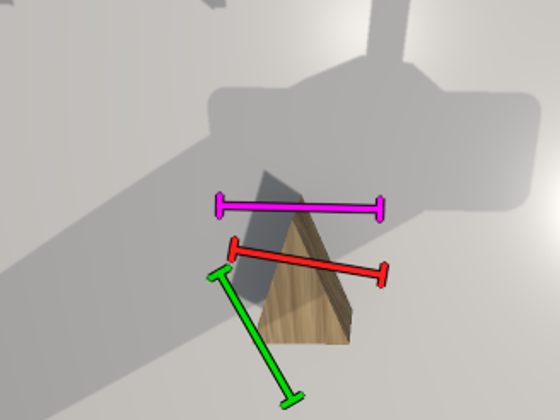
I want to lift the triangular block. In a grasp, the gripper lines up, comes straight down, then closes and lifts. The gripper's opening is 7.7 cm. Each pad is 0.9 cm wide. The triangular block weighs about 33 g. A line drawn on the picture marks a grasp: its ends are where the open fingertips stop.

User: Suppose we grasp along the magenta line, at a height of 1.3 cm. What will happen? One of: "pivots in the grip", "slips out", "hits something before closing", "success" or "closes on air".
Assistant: success
